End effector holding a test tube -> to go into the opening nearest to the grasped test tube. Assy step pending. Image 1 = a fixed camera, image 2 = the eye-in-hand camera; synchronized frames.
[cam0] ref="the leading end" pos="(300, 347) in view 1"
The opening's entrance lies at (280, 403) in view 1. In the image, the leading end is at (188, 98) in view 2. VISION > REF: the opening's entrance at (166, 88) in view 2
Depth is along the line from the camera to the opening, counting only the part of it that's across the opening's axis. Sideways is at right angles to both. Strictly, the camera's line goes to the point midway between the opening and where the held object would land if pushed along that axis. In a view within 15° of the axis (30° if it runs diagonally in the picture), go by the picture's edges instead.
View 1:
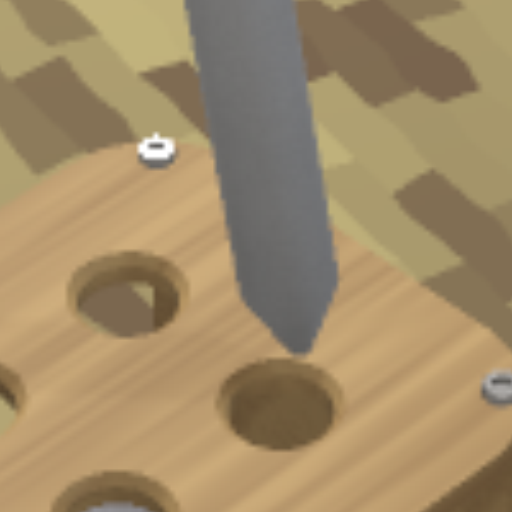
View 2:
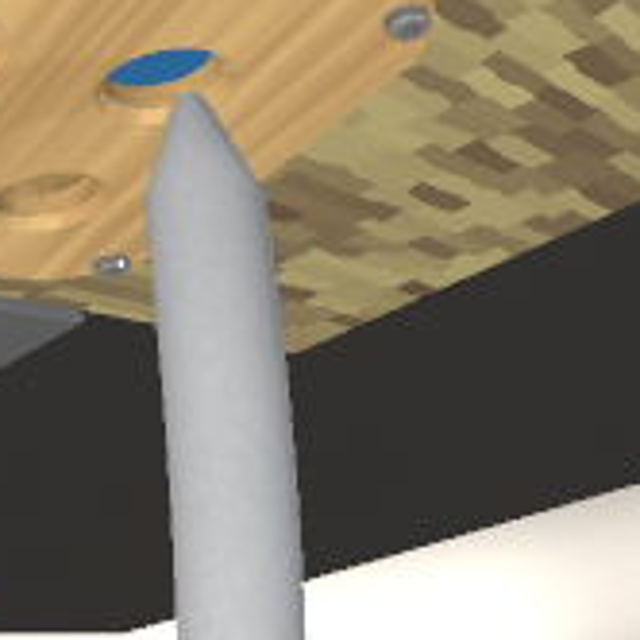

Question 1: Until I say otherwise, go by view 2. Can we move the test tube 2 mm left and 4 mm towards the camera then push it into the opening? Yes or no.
No. That move goes the wrong way. Swing the test tube's tail end 7° right, pivoting on its leading end. Shift the test tube 2 mm left and 4 mm away from the camera. Then guide it straight in.
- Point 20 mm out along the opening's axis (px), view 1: (278, 250)
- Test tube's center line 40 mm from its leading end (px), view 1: (244, 33)
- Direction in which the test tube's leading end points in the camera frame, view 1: [0.17, 0.78, 0.60]
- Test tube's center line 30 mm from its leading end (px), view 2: (232, 468)
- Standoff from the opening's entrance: 4 mm
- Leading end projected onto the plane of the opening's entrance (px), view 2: (177, 60)
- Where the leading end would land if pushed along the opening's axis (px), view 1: (300, 374)
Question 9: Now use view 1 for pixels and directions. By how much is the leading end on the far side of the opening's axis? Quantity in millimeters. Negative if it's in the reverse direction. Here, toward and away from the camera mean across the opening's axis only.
4
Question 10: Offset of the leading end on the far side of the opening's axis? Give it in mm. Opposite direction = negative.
4
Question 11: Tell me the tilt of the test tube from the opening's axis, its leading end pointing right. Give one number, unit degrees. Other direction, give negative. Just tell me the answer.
7
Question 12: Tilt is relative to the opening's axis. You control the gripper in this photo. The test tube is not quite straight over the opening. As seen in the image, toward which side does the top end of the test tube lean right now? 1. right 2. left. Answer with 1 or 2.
2
